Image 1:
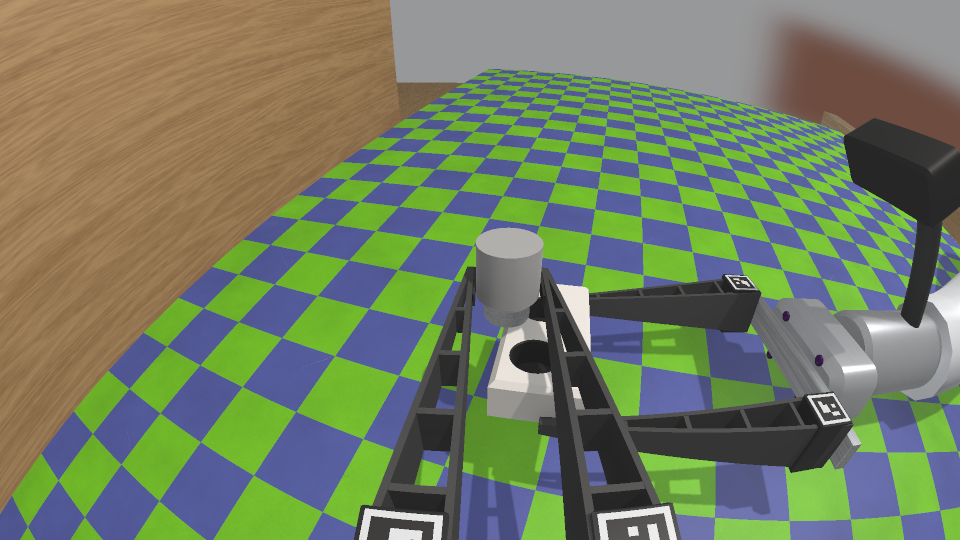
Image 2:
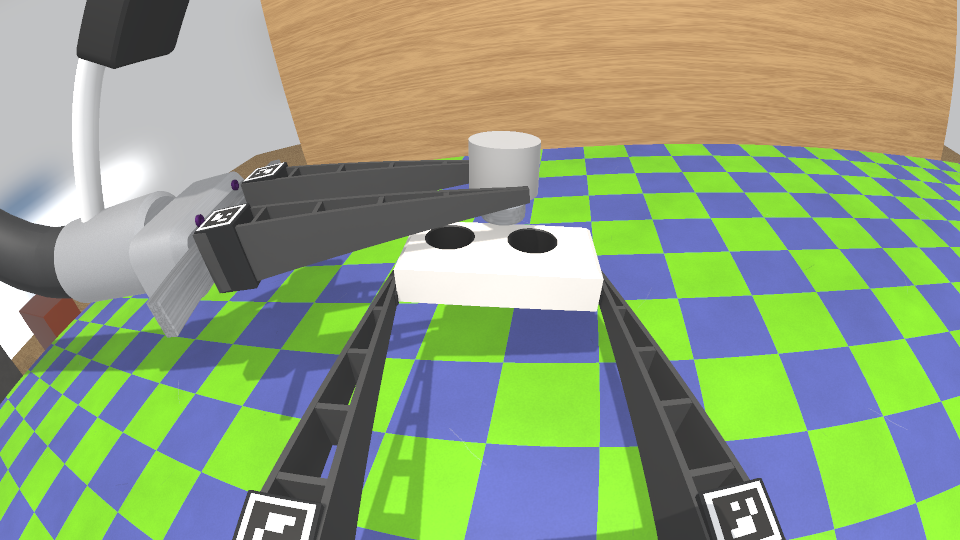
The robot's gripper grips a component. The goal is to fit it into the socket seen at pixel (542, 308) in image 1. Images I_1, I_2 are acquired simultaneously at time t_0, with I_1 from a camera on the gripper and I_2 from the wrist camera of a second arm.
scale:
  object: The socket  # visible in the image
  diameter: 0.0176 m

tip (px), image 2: [502, 215]
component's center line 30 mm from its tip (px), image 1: [509, 244]

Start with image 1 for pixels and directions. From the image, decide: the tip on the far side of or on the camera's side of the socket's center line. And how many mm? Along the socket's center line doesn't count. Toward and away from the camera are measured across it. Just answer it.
camera's side, 10.5 mm

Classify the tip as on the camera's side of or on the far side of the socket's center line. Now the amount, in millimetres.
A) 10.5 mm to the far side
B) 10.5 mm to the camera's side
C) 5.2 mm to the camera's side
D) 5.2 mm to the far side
B
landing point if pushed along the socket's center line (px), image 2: [502, 222]
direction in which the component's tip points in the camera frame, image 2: [0.00, 0.83, 0.56]
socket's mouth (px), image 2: [532, 240]
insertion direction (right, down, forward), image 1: [0.00, 0.88, 0.47]
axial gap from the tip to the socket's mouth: 2.8 mm
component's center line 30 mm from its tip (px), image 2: [504, 141]
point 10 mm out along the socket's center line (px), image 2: [534, 215]
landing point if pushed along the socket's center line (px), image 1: [506, 320]
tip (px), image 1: [506, 315]

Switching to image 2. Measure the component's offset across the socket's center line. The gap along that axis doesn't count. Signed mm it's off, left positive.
11.7 mm

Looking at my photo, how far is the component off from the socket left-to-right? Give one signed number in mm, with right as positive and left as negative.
-11.7 mm
